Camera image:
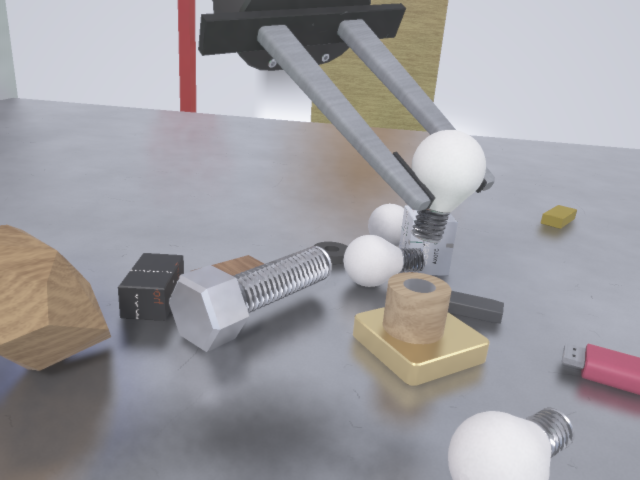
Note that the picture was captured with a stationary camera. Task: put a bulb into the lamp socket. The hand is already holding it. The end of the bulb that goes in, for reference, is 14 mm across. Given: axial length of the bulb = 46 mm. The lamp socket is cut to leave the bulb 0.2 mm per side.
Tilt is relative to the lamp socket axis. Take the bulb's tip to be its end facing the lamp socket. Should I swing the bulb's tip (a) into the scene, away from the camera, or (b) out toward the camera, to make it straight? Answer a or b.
a
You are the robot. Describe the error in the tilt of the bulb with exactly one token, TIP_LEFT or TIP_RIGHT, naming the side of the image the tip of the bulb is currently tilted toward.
TIP_LEFT
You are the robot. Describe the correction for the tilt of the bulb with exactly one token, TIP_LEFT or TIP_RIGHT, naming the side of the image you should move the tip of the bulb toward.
TIP_RIGHT
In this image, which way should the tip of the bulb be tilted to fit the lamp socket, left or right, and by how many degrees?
Right, 8 degrees
